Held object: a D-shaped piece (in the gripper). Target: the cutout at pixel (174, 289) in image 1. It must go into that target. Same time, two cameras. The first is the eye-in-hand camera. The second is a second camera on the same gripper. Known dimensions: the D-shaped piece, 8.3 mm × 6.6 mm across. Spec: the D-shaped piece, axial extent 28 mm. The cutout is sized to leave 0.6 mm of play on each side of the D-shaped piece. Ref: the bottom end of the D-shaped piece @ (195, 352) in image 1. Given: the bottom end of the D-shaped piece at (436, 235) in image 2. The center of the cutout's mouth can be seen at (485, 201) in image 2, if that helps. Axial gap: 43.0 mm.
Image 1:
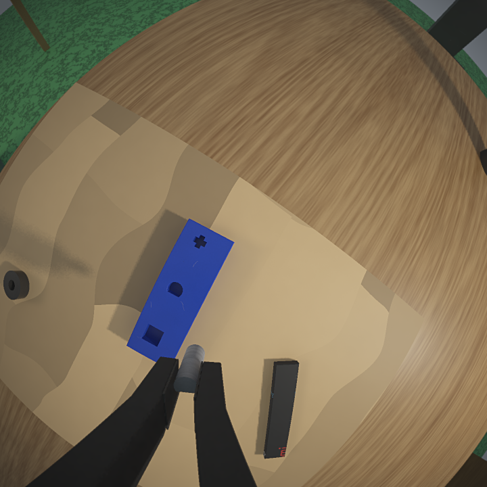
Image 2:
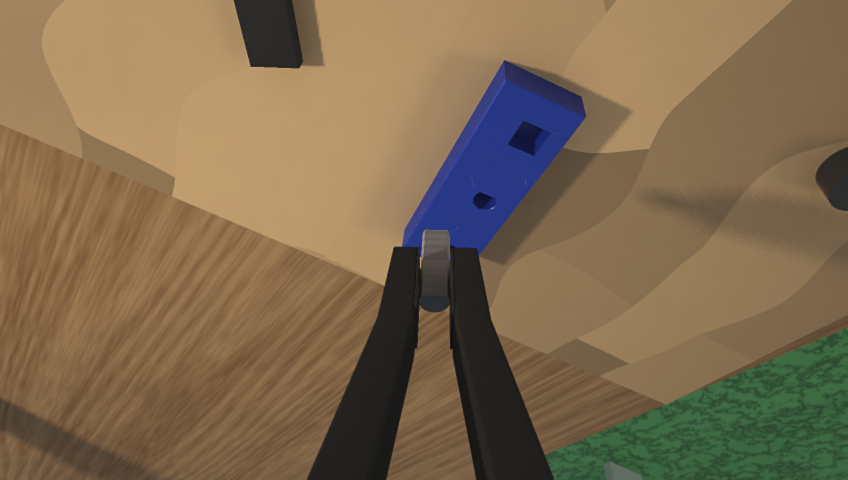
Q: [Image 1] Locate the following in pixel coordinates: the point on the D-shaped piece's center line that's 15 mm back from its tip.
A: (190, 369)
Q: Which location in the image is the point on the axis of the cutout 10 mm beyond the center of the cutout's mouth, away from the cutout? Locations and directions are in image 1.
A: (171, 291)
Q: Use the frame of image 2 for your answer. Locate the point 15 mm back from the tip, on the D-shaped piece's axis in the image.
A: (435, 269)
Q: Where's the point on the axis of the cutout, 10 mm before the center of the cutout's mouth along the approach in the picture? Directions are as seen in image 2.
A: (485, 218)
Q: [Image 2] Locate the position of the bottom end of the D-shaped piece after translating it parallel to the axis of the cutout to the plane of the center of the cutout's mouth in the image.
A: (443, 152)
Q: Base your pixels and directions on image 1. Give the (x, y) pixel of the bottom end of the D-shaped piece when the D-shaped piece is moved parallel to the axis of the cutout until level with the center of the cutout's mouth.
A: (200, 328)
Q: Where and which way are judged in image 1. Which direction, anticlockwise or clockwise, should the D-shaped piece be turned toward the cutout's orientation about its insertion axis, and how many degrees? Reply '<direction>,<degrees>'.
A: clockwise,24
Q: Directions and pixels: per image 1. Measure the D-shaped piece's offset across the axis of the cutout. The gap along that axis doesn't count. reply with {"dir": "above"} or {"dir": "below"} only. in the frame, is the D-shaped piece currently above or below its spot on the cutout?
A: {"dir": "below"}
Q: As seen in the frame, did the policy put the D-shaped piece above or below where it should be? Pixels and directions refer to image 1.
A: Below
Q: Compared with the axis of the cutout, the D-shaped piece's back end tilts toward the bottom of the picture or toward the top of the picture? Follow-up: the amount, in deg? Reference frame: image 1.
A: 5° down
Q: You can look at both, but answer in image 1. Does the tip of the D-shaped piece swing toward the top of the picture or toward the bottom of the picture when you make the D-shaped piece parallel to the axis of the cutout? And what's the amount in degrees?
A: 5° down
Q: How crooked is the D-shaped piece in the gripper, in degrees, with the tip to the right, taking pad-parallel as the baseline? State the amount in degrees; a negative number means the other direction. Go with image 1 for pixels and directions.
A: 0
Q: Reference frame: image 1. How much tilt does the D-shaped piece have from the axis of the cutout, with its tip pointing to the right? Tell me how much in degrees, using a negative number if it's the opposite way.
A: 3
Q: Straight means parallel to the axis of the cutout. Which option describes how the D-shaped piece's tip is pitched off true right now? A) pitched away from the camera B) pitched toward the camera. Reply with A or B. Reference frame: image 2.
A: A
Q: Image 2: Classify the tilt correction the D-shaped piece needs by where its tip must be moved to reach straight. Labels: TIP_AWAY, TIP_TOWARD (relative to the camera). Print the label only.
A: TIP_TOWARD
